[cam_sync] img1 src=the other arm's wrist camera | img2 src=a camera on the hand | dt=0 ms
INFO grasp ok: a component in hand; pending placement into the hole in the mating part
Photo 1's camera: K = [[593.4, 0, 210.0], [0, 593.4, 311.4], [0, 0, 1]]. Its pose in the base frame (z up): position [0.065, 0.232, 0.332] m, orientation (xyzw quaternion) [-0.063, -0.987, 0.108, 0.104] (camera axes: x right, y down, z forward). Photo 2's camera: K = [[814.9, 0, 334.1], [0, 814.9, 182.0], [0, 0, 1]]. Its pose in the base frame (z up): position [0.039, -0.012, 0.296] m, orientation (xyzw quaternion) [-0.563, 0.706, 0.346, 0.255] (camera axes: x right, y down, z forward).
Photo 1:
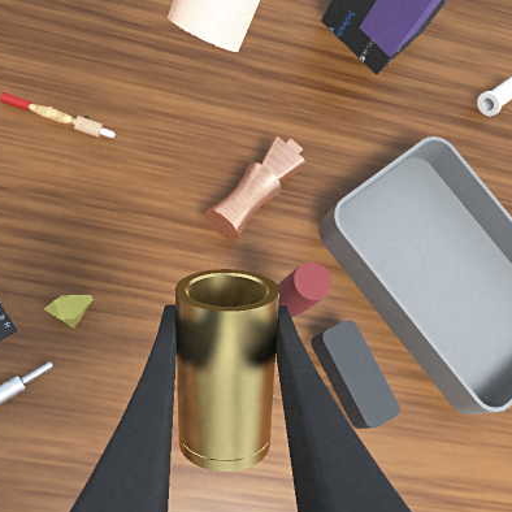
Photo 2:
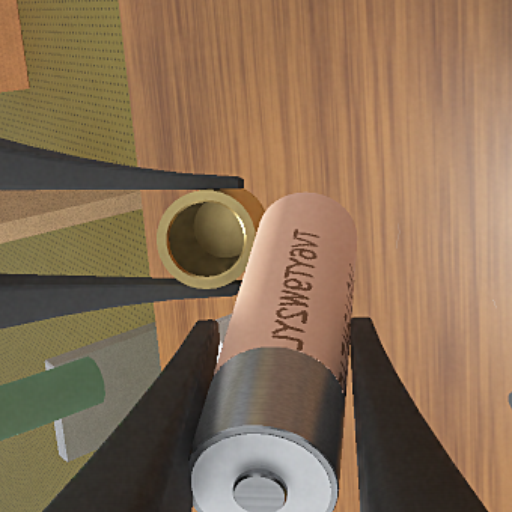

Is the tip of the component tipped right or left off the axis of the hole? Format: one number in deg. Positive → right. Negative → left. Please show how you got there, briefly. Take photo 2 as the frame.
Tip at [307, 236]
50 mm back along its center line: [279, 390]
If it were straight, that would be at [302, 267]
The difference has a component of 25.0 px left
At about 6.54 px/mm, that's 25.0 / 6.54 = 3.8 mm
Its tail end leans asin(3.8 / 50) = 4° that way, so its tip points right
Answer: +4
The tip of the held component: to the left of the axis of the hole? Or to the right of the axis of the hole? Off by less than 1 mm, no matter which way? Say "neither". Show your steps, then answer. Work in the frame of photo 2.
Tip at [307, 236], hole at [206, 239]
Gap along the axis ≈ 62.2 mm
Pushed straight in, it lands at [311, 216]
Its miss has a component of 105.1 px right
Scale that way ≈ 3.48 px/mm
Offset = 105.1 / 3.48 = 30.2 mm
Answer: right
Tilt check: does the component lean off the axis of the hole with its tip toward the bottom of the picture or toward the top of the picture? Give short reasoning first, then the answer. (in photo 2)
Tip at [307, 236]
50 mm back along its center line: [279, 390]
If it were straight, that would be at [302, 267]
The difference has a component of 129.4 px toward the bottom of the picture
At about 6.5 px/mm, that's 129.4 / 6.5 = 19.9 mm
Its tail end leans asin(19.9 / 50) = 23° that way, so its tip points toward the top of the picture
Answer: up
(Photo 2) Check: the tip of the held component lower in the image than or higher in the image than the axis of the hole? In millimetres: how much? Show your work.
Tip at [307, 236], hole at [206, 239]
Gap along the axis ≈ 62.2 mm
Pushed straight in, it lands at [311, 216]
Its miss has a component of 23.5 px toward the top of the picture
Scale that way ≈ 3.47 px/mm
Offset = 23.5 / 3.47 = 6.8 mm
Answer: higher, 6.8 mm
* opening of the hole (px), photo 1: [227, 288]
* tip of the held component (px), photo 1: [202, 35]
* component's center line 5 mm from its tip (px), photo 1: [210, 17]
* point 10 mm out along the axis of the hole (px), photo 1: [227, 254]
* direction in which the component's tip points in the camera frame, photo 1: [-0.40, 0.79, 0.47]
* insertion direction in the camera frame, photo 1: [0.00, 0.90, 0.44]
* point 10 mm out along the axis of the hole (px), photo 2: [201, 243]
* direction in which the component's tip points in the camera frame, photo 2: [0.06, -0.42, 0.90]
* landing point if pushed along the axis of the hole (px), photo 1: [203, 250]
